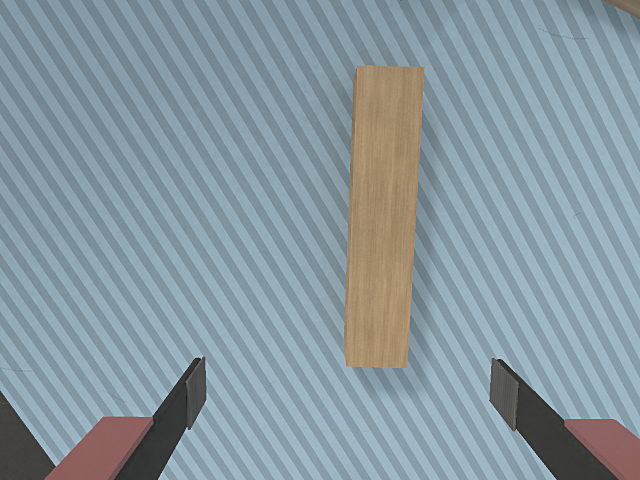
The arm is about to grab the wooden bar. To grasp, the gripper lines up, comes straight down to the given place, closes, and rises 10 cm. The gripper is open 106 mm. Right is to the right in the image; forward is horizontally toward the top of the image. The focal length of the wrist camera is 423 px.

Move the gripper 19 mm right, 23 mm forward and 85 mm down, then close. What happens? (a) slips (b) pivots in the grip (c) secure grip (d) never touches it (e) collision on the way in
c
